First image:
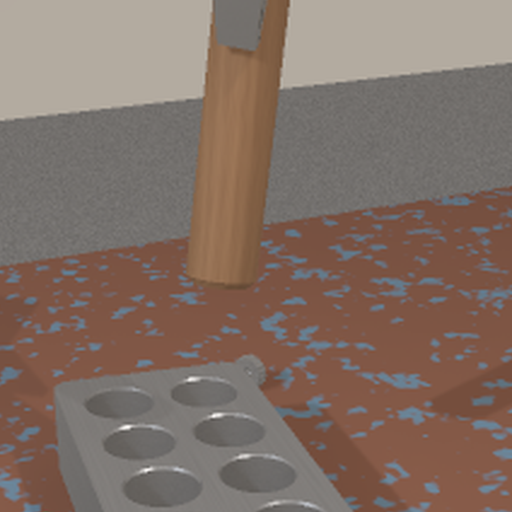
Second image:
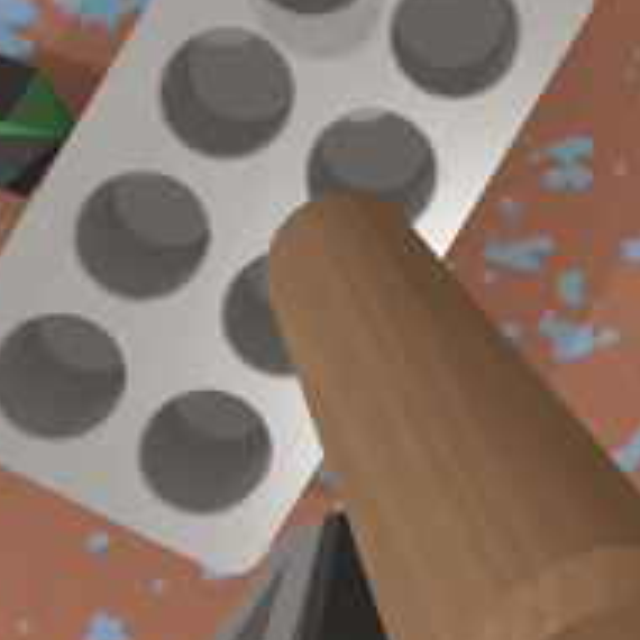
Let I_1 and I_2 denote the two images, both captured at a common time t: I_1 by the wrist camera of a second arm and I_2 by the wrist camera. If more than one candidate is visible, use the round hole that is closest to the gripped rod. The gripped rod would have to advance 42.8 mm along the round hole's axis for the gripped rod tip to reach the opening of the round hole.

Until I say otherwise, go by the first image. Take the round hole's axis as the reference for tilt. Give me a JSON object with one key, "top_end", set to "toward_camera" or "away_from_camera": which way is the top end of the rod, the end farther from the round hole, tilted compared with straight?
{"top_end": "away_from_camera"}
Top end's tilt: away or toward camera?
away
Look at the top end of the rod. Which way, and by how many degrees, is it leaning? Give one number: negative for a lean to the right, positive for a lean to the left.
-6°
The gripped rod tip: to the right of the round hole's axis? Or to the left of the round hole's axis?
left
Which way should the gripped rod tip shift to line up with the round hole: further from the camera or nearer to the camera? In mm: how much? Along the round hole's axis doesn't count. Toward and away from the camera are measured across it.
further, 1.0 mm
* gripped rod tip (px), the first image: x=220, y=284
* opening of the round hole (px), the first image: x=229, y=429
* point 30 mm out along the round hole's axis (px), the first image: x=230, y=329
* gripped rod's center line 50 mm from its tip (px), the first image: x=242, y=82
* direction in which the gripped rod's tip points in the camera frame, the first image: [-0.10, 0.94, 0.34]
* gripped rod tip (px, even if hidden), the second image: x=340, y=261
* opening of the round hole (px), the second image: x=372, y=174
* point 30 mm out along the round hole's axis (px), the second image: x=365, y=237
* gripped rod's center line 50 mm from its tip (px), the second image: x=437, y=429
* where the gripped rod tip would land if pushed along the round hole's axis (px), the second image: x=355, y=166
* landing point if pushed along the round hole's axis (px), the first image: x=219, y=431
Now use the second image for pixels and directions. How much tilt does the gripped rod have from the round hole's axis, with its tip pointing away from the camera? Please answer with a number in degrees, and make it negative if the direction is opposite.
5
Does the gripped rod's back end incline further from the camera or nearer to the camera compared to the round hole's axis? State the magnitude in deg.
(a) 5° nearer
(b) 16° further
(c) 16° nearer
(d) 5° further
a
